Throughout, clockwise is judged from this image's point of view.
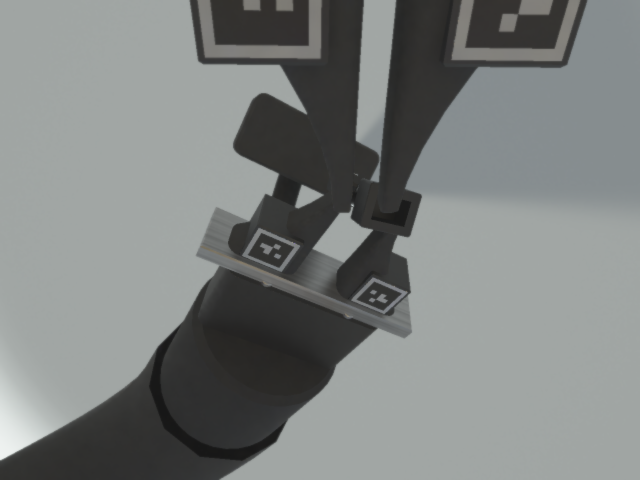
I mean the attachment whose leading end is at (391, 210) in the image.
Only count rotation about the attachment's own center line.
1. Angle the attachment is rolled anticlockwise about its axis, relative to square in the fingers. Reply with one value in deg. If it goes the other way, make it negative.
12.2
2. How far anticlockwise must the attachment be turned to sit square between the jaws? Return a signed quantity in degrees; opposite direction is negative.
-12.2
